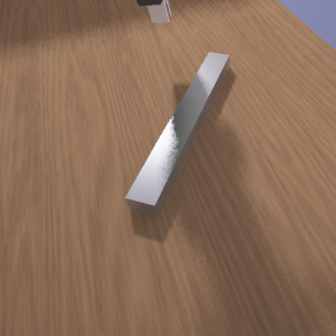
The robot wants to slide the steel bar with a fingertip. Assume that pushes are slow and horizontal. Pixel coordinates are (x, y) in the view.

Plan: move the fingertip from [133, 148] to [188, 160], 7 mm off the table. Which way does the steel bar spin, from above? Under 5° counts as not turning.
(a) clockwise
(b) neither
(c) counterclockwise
c
